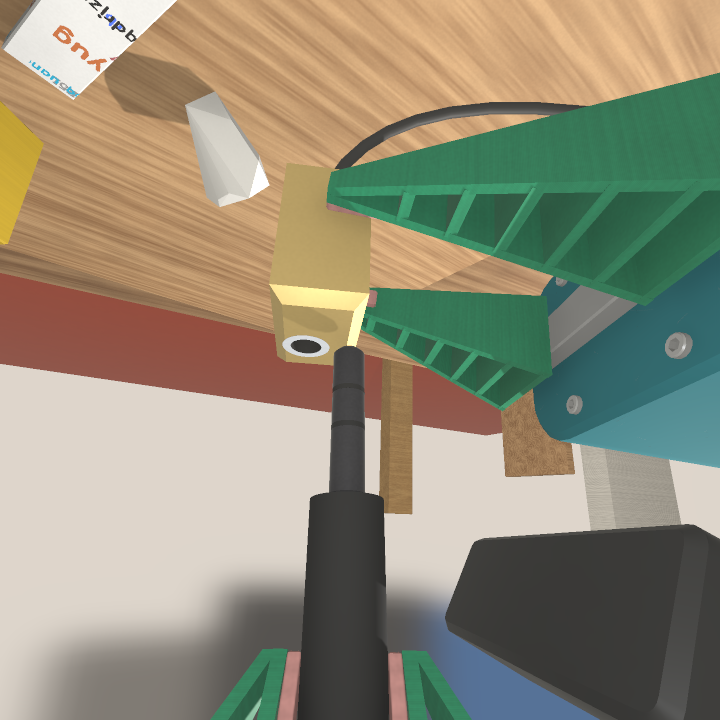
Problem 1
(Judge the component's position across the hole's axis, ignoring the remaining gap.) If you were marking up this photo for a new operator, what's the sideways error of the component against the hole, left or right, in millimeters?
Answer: Right, 9.3 mm

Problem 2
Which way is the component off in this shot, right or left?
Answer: It's off to the right.

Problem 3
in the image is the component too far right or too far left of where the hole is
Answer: too far right

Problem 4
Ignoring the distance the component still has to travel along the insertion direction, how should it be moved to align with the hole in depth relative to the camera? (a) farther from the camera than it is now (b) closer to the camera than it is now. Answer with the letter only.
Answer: a

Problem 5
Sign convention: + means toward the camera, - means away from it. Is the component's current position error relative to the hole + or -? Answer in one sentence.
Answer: The error is +.

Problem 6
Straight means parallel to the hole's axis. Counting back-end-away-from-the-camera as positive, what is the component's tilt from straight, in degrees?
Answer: -4 degrees

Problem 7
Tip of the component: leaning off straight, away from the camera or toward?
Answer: Away

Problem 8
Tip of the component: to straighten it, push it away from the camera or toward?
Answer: Toward
